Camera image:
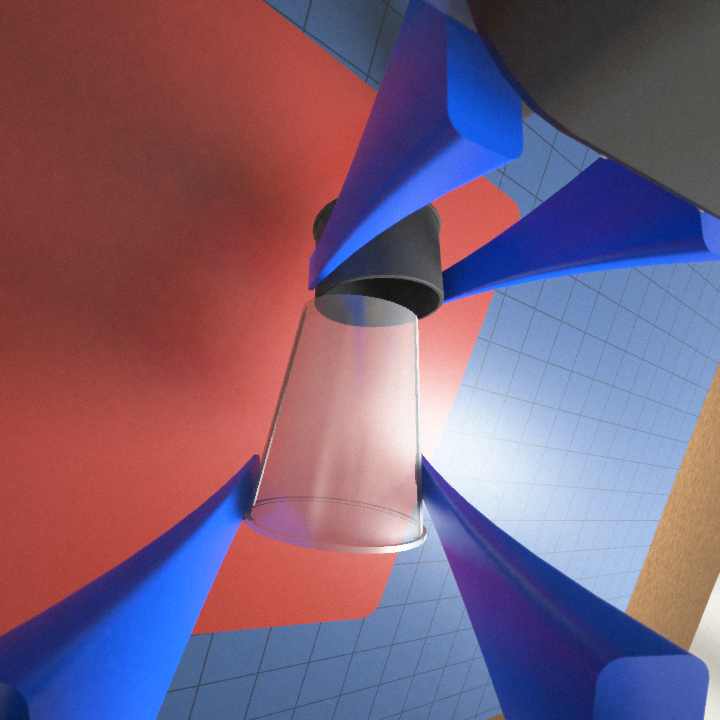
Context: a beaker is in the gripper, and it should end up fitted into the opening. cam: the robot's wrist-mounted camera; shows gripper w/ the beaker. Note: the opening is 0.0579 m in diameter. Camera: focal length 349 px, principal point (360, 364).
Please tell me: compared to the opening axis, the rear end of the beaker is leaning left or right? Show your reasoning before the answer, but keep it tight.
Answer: Leading end at (360, 317)
50 mm back along its center line: (347, 422)
If it were straight, that would be at (362, 422)
The difference has a component of 14.8 px left
At about 2.22 px/mm, that's 14.8 / 2.22 = 6.7 mm
Its rear end leans asin(6.7 / 50) = 8° that way, so its leading end points right
Answer: left
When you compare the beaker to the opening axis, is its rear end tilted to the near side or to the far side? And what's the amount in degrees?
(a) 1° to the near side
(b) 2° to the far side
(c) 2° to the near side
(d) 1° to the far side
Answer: b
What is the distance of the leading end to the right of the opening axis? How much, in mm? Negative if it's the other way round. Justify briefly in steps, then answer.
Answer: Leading end at (360, 317), opening at (378, 306)
Gap along the axis ≈ 5.4 mm
Pushed straight in, it lands at (360, 306)
Its miss has a component of 18.5 px left
Scale that way ≈ 2.07 px/mm
Offset = 18.5 / 2.07 = 8.9 mm
Answer: -8.9
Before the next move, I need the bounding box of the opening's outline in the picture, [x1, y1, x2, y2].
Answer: [318, 277, 439, 326]
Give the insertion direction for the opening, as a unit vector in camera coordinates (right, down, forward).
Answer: [-0.02, -0.97, 0.23]
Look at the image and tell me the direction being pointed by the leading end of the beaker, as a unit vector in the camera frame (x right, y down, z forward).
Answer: [0.12, -0.98, 0.19]
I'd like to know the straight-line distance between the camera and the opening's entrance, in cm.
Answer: 17.1 cm
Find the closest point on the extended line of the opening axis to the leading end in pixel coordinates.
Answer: (379, 316)
